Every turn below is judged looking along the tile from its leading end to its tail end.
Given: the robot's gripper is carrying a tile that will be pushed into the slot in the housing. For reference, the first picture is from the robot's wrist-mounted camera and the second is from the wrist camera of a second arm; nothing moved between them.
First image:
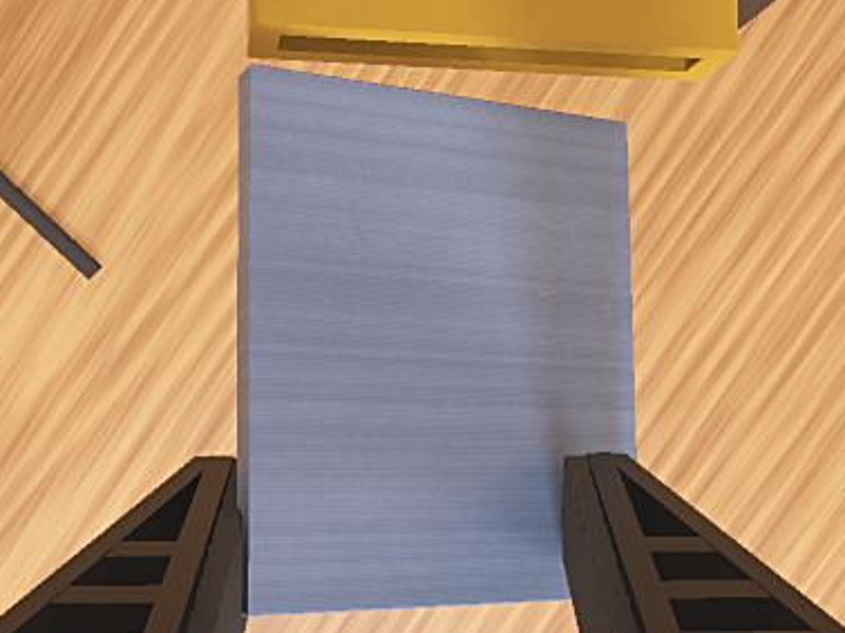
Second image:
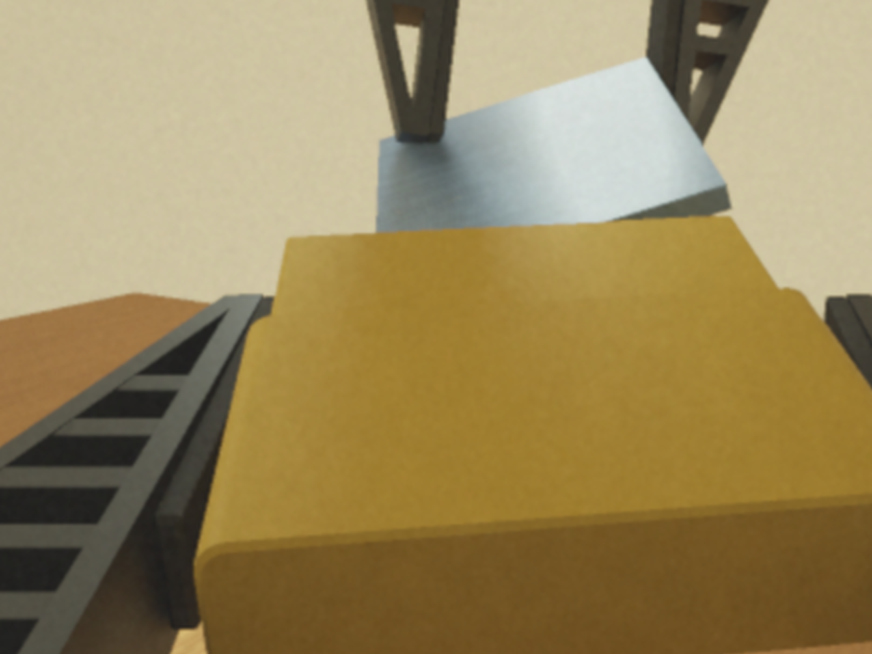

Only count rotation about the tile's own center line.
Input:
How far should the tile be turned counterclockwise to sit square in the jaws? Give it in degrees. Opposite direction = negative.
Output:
-26
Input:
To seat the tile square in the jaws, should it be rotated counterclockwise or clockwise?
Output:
clockwise
